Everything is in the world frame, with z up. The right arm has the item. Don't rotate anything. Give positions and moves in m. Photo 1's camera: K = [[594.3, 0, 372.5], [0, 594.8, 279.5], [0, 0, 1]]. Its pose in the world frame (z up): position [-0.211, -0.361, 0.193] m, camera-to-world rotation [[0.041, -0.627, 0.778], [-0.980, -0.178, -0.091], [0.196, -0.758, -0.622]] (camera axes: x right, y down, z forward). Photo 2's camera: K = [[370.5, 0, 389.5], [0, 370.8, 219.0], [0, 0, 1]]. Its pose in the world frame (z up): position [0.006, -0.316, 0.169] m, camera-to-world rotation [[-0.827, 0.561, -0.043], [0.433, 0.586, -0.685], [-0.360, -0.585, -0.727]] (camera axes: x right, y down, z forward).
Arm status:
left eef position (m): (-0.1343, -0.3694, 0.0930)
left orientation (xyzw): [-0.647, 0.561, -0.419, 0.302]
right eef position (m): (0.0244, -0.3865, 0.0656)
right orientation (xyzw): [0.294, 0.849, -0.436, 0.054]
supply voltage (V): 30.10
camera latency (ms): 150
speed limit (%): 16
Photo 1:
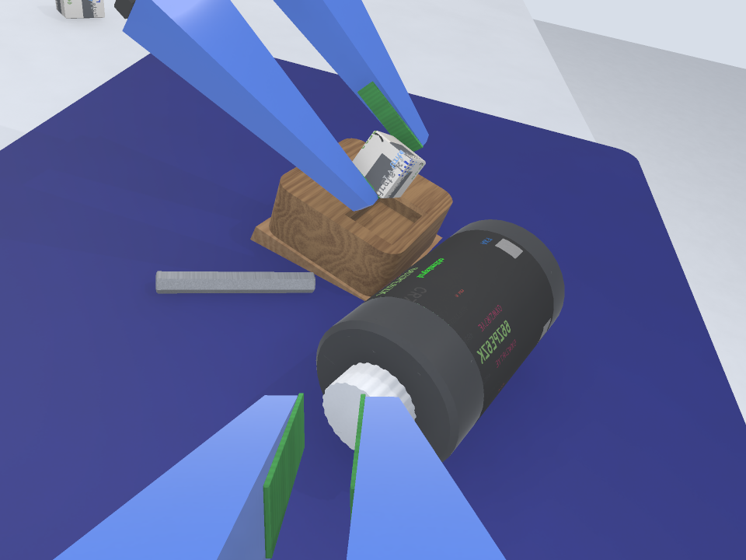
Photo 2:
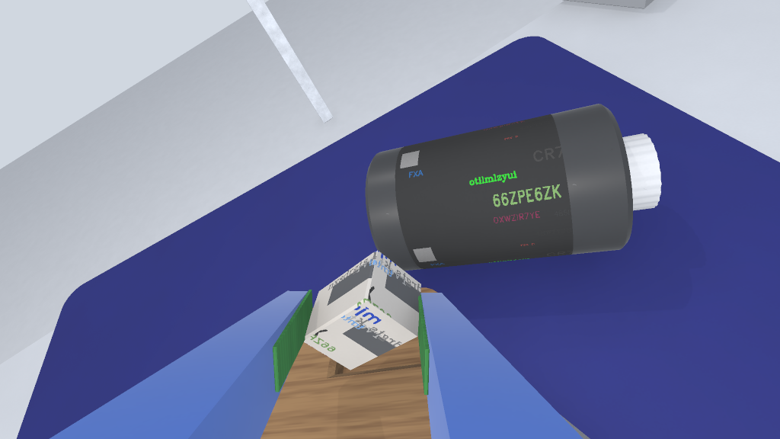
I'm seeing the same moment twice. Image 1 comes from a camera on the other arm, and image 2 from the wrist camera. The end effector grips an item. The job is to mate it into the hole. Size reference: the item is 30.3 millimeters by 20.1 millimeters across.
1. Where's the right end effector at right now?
(0.0244, -0.3865, 0.0656)
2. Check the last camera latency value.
150 ms
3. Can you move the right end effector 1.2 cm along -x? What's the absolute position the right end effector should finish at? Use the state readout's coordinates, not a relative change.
(0.0124, -0.3865, 0.0656)
